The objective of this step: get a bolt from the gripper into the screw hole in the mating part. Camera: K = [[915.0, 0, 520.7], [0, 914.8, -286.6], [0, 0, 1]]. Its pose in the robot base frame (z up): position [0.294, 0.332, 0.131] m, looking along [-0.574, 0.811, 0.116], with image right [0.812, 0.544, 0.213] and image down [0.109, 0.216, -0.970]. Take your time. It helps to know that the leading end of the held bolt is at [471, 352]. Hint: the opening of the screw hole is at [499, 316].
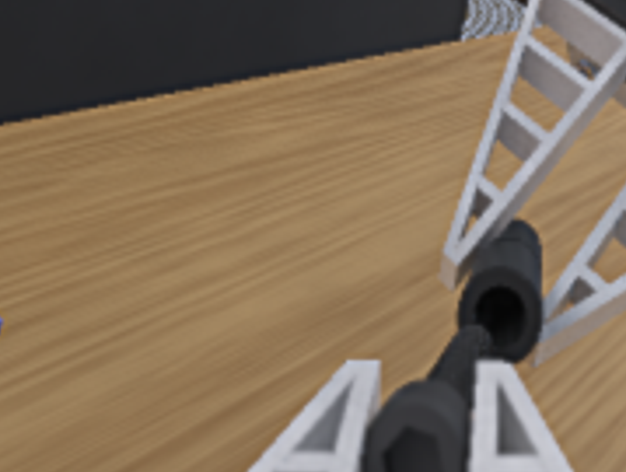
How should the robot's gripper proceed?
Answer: Swing the bolt's back end 2° right, pivoting on its tip. Move the bolt 3.4 mm right and 3.4 mm up in the image. Then slide it straight in.
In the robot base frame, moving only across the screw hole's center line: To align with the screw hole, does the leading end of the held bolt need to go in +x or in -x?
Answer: +x
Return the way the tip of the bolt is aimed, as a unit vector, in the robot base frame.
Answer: [-0.42, 0.86, -0.29]
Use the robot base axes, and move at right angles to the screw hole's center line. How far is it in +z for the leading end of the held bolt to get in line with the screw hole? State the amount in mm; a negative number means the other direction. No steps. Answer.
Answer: 3.9
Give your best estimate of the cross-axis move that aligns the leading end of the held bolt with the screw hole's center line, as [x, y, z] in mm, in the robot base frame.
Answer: [1.7, 2.2, 3.9]
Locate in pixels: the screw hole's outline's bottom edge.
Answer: [499, 348]
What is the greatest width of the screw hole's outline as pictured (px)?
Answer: 63 px
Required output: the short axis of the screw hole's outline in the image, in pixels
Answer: 53 px
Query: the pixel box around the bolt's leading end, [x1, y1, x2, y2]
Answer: [449, 325, 494, 379]
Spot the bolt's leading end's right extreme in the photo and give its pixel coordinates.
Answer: [494, 352]
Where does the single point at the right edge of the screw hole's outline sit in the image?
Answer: [526, 316]
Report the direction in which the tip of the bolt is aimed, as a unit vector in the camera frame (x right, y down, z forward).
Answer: [0.06, 0.42, 0.90]
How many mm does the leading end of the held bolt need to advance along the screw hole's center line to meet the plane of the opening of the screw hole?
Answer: Hard to tell when looking along the axis: probably 0 to 5 mm. A side view would help.
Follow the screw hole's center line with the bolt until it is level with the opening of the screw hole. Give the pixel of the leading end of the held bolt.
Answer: [473, 347]
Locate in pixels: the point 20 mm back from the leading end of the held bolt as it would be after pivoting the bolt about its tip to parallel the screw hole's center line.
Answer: [459, 398]
